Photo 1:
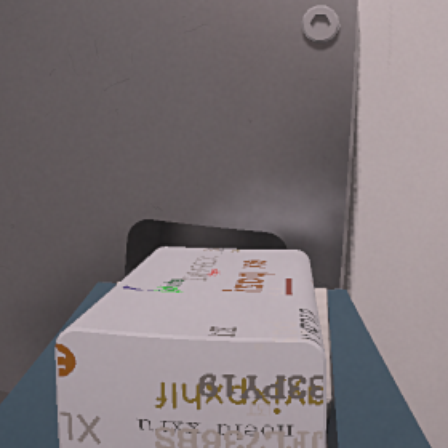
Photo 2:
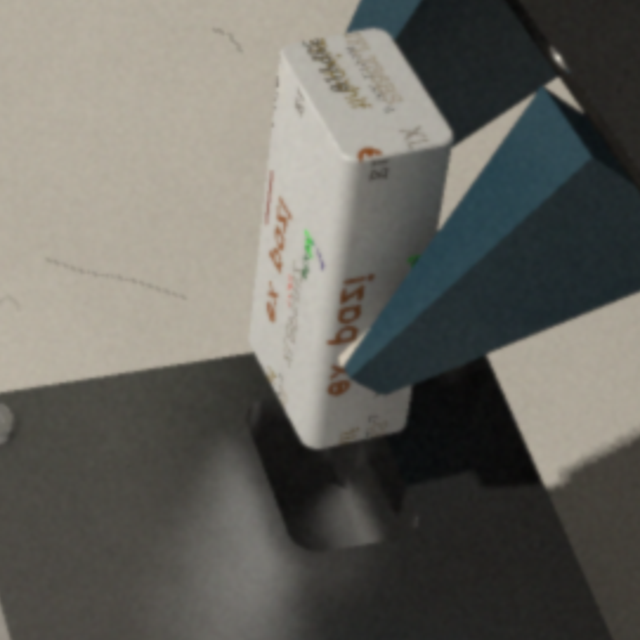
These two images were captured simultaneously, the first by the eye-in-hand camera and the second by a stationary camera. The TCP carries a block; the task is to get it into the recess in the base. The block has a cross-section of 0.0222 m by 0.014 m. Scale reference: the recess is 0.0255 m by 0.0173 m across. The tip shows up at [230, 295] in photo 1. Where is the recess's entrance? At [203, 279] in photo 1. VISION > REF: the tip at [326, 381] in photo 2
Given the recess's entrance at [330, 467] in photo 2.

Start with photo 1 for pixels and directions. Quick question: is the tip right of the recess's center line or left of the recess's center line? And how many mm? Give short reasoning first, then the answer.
Tip at [230, 295], recess at [203, 279]
Gap along the axis ≈ 10.5 mm
Pushed straight in, it lands at [242, 282]
Its miss has a component of 38.3 px right
Scale that way ≈ 6.41 px/mm
Offset = 38.3 / 6.41 = 6.0 mm
=> Right, 6.0 mm
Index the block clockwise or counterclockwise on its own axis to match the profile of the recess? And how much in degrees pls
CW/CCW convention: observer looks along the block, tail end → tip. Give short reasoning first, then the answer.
Across its tip, its midline runs from [152, 292] to [310, 296]
Matched to the recess, that would run from [152, 287] to [309, 301]
So it's rolled about 4° counterclockwise
=> Clockwise, 4°
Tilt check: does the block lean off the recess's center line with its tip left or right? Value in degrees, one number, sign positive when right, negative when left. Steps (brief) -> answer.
Tip at [230, 295]
30 mm back along its center line: [209, 355]
If it were straight, that would be at [181, 351]
The difference has a component of 27.7 px right
At about 9.53 px/mm, that's 27.7 / 9.53 = 2.9 mm
Its tail end leans asin(2.9 / 30) = 6° that way, so its tip points left
=> -6
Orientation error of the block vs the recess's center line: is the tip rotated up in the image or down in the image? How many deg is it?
0°
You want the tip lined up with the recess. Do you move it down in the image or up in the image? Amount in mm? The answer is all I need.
Up, 0.2 mm
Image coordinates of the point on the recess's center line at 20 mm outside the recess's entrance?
[172, 305]
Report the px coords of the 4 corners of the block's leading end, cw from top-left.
[152, 245], [310, 249], [309, 342], [152, 337]
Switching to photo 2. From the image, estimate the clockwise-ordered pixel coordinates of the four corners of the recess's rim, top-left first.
[239, 403], [364, 383], [425, 533], [295, 556]
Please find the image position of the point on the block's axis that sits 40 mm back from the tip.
[358, 142]
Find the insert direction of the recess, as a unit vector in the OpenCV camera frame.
[-0.03, 0.62, 0.78]
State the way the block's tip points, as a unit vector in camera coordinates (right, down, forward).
[-0.01, 0.69, 0.72]
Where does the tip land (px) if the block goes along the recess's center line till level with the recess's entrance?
[315, 432]
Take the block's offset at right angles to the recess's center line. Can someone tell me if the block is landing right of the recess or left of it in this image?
It's landing left of it.
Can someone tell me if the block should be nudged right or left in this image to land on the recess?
It should be nudged right.
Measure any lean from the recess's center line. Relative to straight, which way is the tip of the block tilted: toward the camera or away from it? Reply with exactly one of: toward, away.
toward
